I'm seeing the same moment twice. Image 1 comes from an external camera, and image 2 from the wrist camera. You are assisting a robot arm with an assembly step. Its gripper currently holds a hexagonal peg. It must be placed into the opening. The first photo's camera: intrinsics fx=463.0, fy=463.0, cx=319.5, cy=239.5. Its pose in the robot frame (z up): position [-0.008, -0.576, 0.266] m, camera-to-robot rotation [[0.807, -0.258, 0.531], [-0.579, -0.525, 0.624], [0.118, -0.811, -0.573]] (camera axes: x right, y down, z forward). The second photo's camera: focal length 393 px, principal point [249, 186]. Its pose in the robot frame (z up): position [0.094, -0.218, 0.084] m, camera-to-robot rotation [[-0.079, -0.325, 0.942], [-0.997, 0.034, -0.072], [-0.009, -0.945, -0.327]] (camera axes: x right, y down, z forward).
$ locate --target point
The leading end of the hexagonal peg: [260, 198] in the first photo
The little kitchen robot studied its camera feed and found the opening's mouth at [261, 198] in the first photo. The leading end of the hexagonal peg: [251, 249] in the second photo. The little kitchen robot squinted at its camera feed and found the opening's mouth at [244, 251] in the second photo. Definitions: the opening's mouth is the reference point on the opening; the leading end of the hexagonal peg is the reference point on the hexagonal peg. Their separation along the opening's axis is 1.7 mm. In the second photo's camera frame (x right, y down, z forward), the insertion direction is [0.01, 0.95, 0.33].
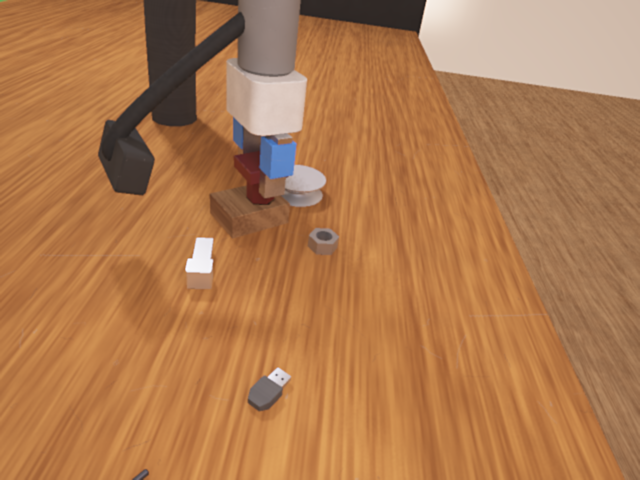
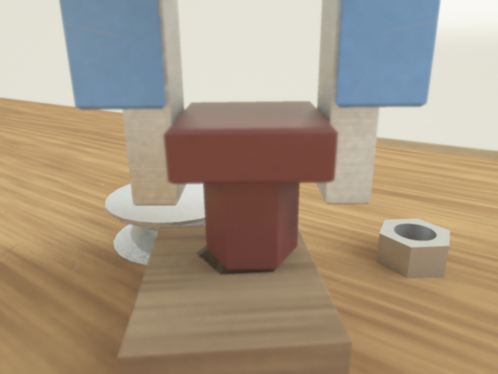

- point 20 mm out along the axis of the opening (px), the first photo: [262, 180]
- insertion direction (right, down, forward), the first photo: [-0.12, 0.81, 0.57]
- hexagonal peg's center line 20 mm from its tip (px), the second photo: [251, 189]
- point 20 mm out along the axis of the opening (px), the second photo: [243, 191]
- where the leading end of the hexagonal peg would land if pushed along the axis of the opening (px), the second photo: [251, 254]
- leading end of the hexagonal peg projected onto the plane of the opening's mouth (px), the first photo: [260, 199]

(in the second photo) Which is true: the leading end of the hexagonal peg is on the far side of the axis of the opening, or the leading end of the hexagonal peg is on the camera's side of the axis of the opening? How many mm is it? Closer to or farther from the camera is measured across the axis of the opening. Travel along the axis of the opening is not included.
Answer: 1.8 mm to the camera's side

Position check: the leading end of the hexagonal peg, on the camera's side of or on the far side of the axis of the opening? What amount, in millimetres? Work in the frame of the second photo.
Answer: 1.8 mm to the camera's side

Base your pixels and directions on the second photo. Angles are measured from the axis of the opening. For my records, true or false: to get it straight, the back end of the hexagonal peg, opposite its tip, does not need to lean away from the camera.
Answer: False

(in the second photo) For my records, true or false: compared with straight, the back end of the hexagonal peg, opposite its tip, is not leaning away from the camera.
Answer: True

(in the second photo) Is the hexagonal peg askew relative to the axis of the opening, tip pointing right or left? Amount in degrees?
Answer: 0°

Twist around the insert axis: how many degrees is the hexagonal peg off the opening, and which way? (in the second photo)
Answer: 5°, clockwise

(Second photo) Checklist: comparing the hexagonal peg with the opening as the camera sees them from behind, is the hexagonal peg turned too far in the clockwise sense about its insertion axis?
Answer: Yes
